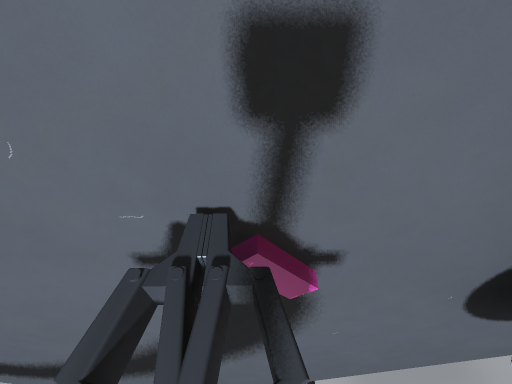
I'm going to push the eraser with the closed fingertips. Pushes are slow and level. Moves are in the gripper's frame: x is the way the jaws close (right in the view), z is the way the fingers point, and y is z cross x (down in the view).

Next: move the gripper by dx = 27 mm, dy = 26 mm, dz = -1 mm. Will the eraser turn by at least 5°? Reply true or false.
true

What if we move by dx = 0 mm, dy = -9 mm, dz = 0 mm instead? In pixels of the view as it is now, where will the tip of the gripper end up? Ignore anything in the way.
[208, 213]
